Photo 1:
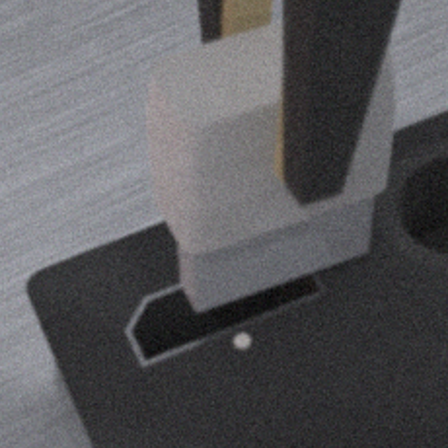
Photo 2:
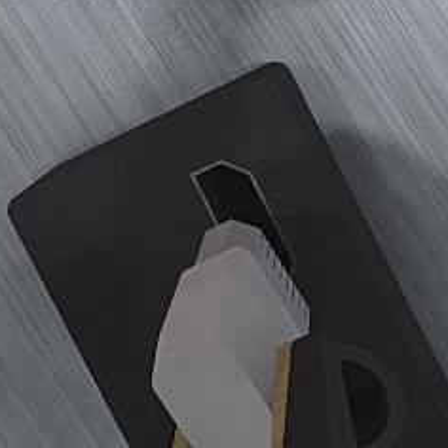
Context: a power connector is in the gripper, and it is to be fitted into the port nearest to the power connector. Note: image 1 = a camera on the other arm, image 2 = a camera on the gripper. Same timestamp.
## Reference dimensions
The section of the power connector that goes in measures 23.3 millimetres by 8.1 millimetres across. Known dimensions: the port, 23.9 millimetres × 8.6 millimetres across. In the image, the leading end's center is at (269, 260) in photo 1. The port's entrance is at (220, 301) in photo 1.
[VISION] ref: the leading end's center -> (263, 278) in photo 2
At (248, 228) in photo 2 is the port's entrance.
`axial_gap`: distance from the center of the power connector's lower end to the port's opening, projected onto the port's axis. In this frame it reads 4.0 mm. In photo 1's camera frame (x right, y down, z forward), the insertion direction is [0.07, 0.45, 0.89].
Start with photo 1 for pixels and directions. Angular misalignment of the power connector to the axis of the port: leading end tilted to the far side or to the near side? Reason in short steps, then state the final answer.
Leading end at (269, 260)
30 mm back along its center line: (272, 63)
If it were straight, that would be at (242, 72)
The difference has a component of 5.7 px to the far side
At about 6.93 px/mm, that's 5.7 / 6.93 = 0.8 mm
Its back end leans asin(0.8 / 30) = 2° that way, so its leading end points to the near side
Answer: Near side
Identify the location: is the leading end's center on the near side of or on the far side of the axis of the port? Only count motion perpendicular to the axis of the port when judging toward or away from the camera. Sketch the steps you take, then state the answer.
Photo 1: leading end at (269, 260), port at (220, 301)
Photo 2: leading end at (263, 278), port at (248, 228)
Let g be the gap along the axis, d the offset away from photo 1's camera, and s the offset to the right in photo 1
s ≈ 6.9 mm
In photo 1 it looks 3.7 mm out along the axis: 0.62 g + 0.78 d - 0.03 s = 3.7
In photo 2 it looks 6.2 mm out along the axis: 0.46 g - 0.48 d + 0.75 s = 6.2
Solving: g = 4.1 mm, d = 1.8 mm
Answer: Far side
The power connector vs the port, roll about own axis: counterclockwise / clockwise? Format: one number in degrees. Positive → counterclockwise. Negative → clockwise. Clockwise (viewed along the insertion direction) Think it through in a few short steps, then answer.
Across its leading end, its midline runs from (183, 290) to (353, 231)
Matched to the port, that would run from (182, 287) to (354, 234)
So it's rolled about 2° counterclockwise
Answer: +2
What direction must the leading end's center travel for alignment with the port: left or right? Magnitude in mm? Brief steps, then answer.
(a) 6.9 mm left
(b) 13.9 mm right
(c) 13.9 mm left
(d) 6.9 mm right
Leading end at (269, 260), port at (220, 301)
Gap along the axis ≈ 4.0 mm
Pushed straight in, it lands at (272, 281)
Its miss has a component of 54.8 px right
Scale that way ≈ 7.89 px/mm
Offset = 54.8 / 7.89 = 6.9 mm
Answer: a
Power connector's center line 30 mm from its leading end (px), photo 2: (237, 438)
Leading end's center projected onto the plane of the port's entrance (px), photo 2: (267, 265)
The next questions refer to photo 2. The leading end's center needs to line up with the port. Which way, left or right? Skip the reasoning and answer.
Left
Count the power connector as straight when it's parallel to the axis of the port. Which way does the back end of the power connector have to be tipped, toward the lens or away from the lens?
Toward the lens
